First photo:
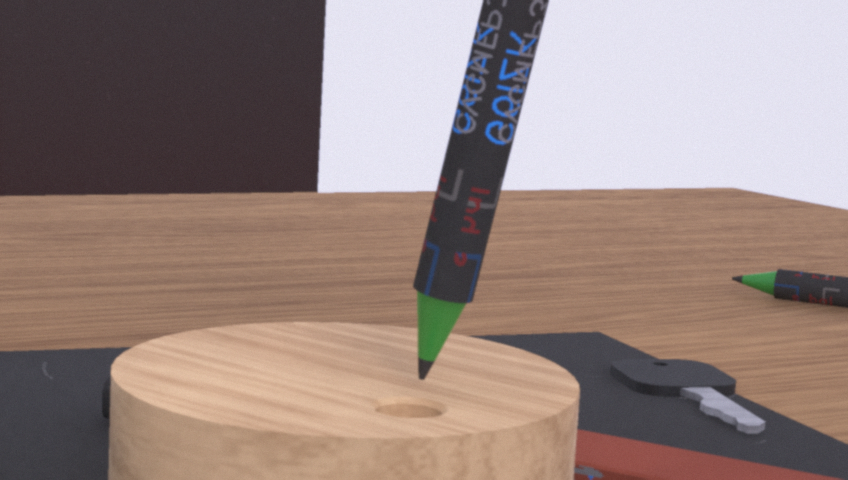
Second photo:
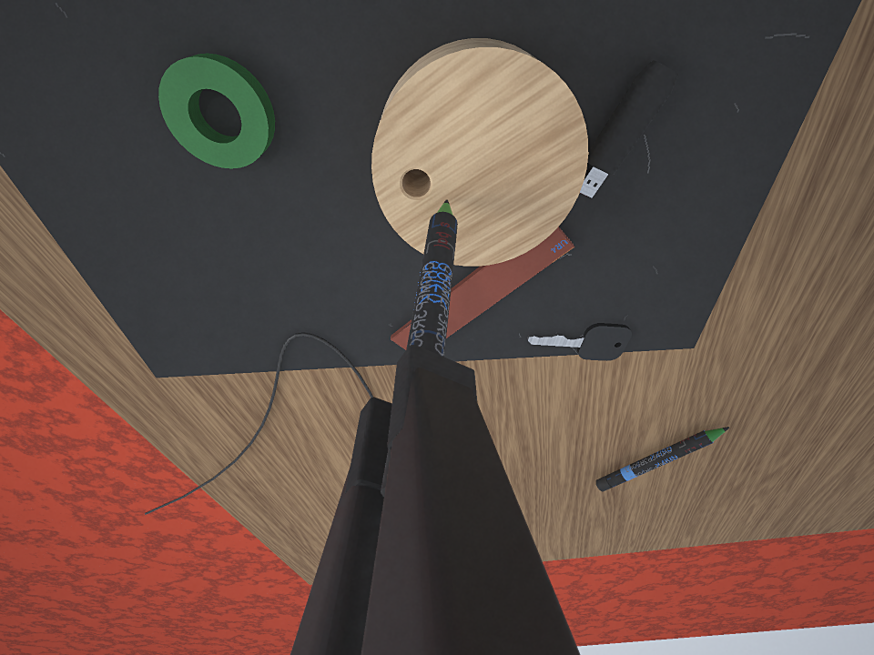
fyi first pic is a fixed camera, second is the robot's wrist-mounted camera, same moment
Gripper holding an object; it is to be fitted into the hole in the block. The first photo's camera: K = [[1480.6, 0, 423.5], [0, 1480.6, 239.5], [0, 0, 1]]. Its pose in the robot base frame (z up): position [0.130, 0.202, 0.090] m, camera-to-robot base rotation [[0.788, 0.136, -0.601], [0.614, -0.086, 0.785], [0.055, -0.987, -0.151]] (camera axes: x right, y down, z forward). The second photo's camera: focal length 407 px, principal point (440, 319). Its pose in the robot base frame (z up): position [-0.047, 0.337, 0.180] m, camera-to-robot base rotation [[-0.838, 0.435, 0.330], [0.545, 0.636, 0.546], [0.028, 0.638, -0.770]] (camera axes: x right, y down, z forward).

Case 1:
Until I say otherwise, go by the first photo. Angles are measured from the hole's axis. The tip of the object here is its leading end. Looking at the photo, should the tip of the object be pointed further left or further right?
It should be pointed further right.

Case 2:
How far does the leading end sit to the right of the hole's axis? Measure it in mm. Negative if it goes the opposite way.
+1.8

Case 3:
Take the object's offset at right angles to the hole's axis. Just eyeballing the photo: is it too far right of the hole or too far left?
It's too far right.

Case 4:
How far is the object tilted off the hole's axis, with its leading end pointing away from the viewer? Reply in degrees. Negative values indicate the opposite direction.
+3

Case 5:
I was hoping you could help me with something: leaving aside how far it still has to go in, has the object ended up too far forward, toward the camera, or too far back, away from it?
back

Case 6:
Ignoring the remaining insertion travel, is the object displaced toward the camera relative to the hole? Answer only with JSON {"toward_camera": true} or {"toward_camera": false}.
{"toward_camera": false}

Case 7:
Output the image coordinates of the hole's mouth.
(408, 407)

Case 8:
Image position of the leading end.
(421, 379)

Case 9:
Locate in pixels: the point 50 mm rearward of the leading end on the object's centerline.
(493, 90)

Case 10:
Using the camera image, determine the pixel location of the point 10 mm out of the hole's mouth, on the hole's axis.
(412, 346)

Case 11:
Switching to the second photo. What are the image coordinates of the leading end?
(446, 200)

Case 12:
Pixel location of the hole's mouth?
(416, 184)

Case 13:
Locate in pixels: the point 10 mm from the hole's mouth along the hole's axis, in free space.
(415, 194)

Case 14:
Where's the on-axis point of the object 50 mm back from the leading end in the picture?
(434, 290)

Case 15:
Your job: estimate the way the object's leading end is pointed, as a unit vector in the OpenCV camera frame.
[0.09, -0.74, 0.66]

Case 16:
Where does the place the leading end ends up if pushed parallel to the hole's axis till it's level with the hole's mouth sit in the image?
(446, 199)

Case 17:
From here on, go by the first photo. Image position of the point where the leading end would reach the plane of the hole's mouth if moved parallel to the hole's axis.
(420, 387)
